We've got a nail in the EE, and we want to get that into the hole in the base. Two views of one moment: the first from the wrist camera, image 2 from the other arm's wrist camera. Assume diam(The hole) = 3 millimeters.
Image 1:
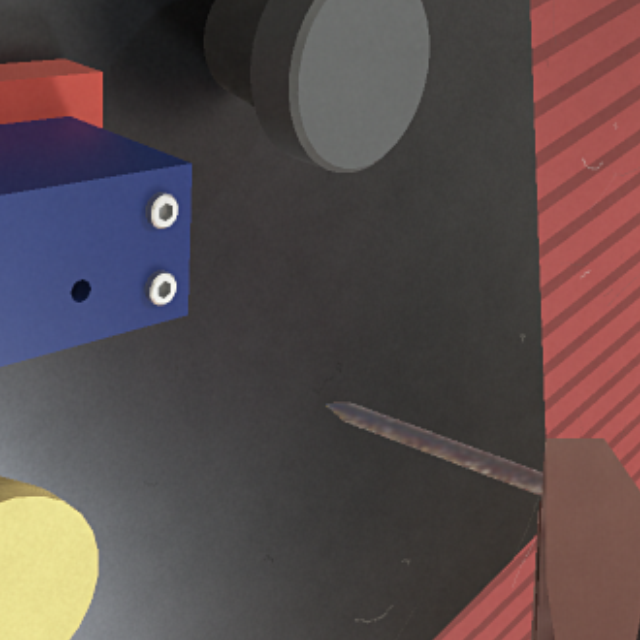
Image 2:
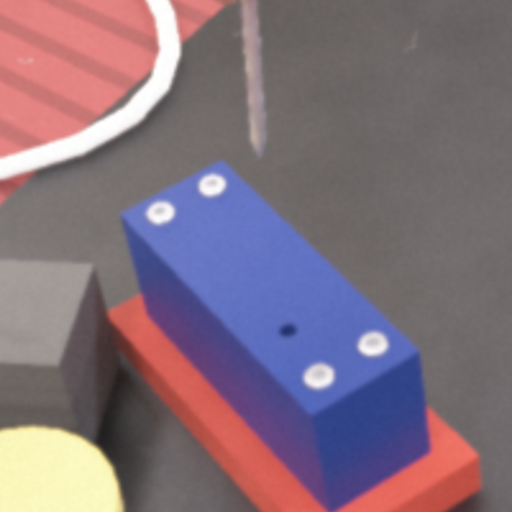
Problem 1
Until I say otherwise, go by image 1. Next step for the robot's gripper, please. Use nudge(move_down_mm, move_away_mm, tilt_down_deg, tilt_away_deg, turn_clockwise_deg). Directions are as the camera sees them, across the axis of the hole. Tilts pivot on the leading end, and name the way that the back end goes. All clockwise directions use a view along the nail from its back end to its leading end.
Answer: nudge(1.1, -2.5, 5, 5, 0)
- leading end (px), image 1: (326, 404)
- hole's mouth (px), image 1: (81, 291)
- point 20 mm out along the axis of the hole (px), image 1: (183, 343)
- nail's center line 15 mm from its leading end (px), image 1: (426, 441)
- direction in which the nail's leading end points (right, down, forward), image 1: [-0.74, -0.30, 0.60]
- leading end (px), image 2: (260, 157)
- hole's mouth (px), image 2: (287, 330)
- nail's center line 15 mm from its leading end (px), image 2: (254, 75)
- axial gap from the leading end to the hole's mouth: 41.3 mm
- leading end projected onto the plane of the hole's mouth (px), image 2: (294, 340)
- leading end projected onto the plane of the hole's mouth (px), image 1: (98, 289)
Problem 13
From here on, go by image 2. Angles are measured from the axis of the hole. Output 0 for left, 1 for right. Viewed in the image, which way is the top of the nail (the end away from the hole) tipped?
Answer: 1
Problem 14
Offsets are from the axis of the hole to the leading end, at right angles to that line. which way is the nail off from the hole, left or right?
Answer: right
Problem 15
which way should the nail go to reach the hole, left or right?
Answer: left
